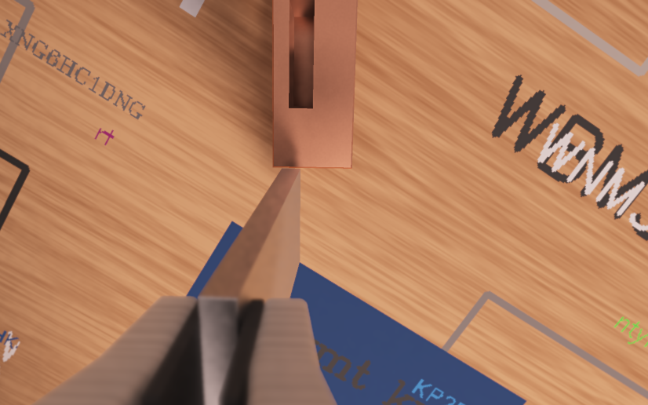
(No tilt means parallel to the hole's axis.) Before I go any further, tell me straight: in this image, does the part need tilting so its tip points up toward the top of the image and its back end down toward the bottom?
No
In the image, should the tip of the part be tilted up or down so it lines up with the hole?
down
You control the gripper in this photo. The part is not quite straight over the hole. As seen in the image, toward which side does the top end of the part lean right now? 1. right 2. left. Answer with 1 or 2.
2
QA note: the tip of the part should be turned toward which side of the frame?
Left
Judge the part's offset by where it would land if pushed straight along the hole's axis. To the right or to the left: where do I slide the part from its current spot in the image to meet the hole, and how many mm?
To the right, 3.1 mm
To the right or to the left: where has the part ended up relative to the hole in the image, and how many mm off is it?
To the left, 3.1 mm
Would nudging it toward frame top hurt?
No
